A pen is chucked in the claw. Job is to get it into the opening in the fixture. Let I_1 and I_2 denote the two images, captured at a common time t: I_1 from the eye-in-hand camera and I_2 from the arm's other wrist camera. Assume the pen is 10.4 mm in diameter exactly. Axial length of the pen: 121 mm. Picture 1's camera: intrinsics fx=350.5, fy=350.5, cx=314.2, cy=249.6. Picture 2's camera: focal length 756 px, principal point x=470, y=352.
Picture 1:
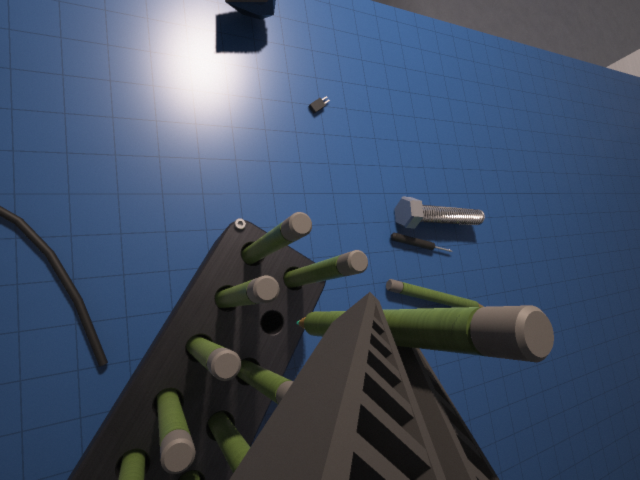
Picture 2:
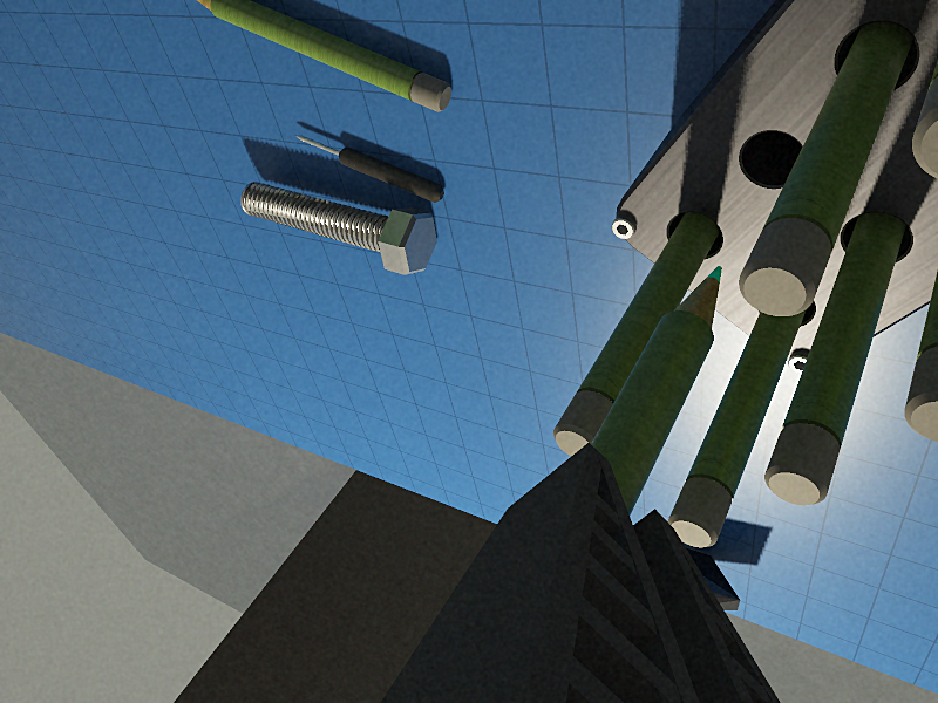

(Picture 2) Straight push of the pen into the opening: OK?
Yes. It's lined up and straight, so slide it straight in.
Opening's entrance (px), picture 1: x=272, y=322
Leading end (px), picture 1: x=297, y=322
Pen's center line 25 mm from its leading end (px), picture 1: x=319, y=323
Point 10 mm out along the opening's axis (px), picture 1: x=277, y=322
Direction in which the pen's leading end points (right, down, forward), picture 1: [-0.42, 0.17, 0.89]
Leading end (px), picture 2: x=719, y=268
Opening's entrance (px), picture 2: x=772, y=160
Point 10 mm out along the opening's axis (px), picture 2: x=760, y=182
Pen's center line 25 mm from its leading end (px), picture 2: x=677, y=348
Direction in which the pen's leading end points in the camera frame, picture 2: [0.49, -0.65, 0.58]
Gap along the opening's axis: 42 mm
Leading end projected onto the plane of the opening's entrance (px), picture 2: x=774, y=162
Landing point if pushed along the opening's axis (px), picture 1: x=271, y=321
